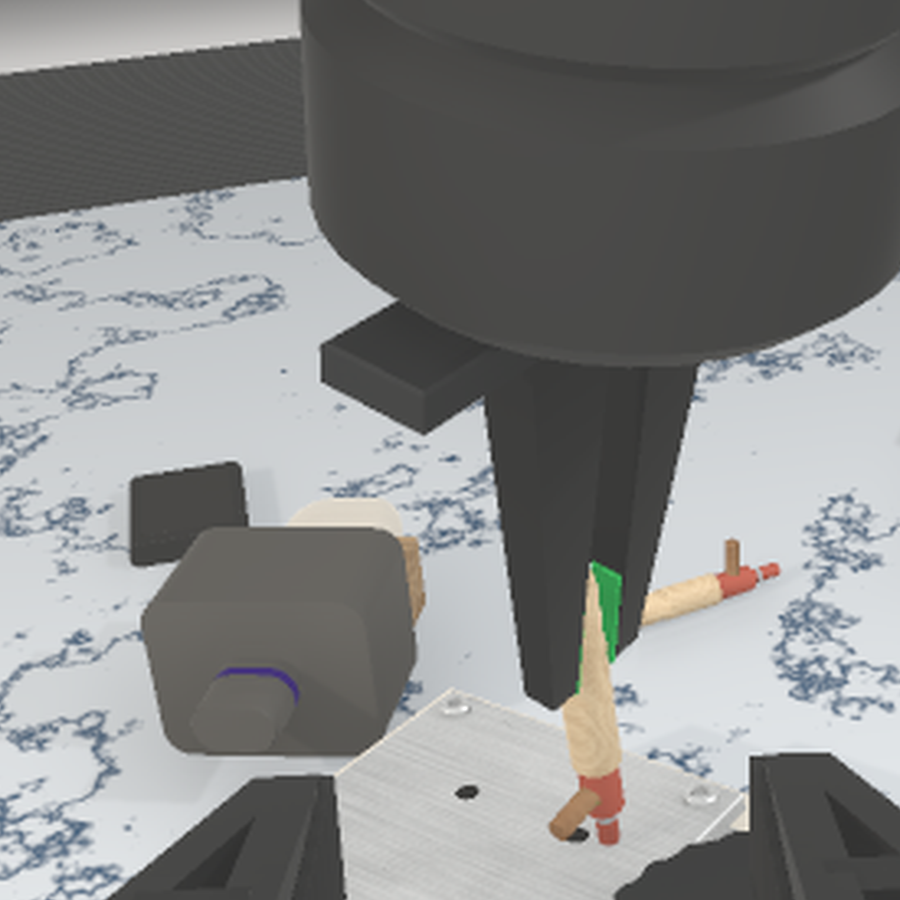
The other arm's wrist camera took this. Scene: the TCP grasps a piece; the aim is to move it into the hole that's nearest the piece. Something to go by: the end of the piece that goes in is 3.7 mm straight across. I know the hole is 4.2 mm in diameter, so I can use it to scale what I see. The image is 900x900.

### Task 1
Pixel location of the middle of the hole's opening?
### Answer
[577, 835]
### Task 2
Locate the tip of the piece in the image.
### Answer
[609, 838]
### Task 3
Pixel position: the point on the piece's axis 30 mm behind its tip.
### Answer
[588, 707]
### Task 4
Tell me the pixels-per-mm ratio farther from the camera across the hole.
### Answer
3.7
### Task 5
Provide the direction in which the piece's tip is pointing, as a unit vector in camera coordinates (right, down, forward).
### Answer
[0.09, 0.80, 0.59]
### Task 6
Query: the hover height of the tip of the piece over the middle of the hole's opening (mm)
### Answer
1 mm
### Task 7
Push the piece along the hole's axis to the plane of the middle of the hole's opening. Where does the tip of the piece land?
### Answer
[609, 843]
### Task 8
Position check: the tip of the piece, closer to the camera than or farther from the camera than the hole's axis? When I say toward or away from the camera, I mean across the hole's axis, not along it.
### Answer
closer
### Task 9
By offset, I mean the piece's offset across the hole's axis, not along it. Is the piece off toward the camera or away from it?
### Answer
toward
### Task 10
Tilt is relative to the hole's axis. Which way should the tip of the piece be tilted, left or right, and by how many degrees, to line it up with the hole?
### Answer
Left, 3 degrees
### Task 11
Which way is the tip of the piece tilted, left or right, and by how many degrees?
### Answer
Right, 3 degrees
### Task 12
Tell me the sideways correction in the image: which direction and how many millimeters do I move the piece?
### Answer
Left, 5 mm
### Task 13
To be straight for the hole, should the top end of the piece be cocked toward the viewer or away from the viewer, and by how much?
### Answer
Away from the viewer, 11°
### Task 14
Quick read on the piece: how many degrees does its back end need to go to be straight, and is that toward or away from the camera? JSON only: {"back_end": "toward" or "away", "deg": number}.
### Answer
{"back_end": "away", "deg": 11}
